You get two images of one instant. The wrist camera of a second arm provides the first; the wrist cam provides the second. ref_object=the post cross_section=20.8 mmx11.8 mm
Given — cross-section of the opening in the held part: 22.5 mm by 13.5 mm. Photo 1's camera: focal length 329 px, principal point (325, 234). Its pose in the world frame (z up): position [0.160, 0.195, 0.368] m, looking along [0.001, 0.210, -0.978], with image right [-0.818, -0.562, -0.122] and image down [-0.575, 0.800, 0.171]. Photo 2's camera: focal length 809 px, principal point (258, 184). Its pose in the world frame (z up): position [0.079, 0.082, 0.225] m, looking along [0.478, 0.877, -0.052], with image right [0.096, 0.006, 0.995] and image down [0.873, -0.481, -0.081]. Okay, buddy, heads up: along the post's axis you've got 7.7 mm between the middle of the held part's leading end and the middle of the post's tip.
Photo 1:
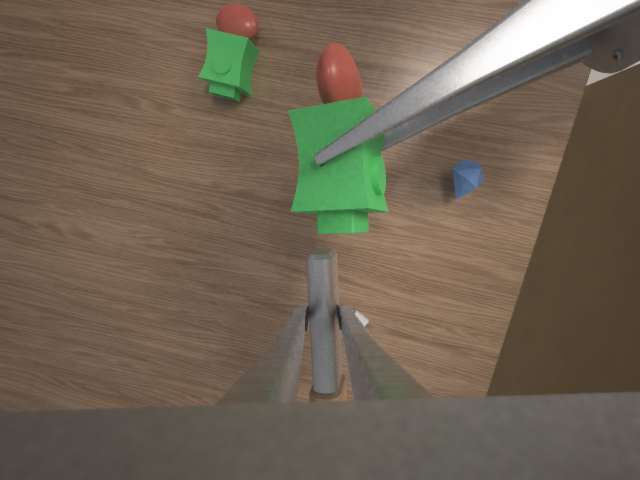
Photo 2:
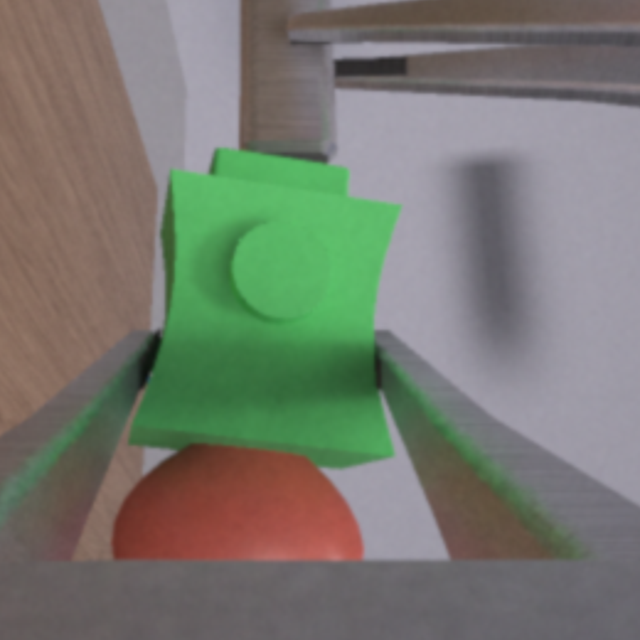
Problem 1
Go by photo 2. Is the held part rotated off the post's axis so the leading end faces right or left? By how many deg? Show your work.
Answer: Leading end at (275, 174)
50 mm back along its center line: (249, 440)
If it were straight, that would be at (278, 441)
The difference has a component of 28.7 px left
At about 5.87 px/mm, that's 28.7 / 5.87 = 4.9 mm
Its tail end leans asin(4.9 / 50) = 6° that way, so its leading end points right
Answer: 6° right

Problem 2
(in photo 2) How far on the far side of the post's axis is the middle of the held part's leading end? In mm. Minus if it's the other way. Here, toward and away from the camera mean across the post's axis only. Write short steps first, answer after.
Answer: Photo 2: leading end at (275, 174), post at (288, 160)
Photo 1: leading end at (344, 233), post at (321, 251)
Let g be the gap along the axis, d the offset away from photo 2's camera, and s the offset to the right in photo 2
s ≈ -2.6 mm
In photo 2 it looks 2.6 mm out along the axis: 0.9 g + 0.43 d = 2.6
In photo 1 it looks 10.7 mm across the axis (right is positive): -0.98 d - 0.19 s = 10.7
Solving: g = 7.9 mm, d = -10.4 mm
Answer: -10.4

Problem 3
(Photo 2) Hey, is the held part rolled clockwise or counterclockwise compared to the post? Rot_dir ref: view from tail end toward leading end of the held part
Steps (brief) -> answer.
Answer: Across its leading end, its midline runs from (210, 163) to (339, 184)
Matched to the post, that would run from (210, 168) to (341, 179)
So it's rolled about 10° clockwise
Answer: clockwise

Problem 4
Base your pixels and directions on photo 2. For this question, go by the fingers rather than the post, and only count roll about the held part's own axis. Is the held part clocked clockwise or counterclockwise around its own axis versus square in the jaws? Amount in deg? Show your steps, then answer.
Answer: Across its leading end, its midline runs from (210, 163) to (339, 184)
Square in the fingers, that would run from (210, 168) to (341, 179)
So it's rolled about 10° clockwise
Answer: 10° clockwise

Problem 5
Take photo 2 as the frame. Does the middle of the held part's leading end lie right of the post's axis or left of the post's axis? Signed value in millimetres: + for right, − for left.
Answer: -2.6
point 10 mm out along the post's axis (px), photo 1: (320, 229)
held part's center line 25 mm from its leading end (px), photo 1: (342, 178)
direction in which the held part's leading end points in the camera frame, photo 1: [0.03, 1.00, 0.02]
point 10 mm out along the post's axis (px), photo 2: (289, 204)
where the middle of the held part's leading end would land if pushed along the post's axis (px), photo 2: (275, 138)
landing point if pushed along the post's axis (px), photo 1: (345, 249)
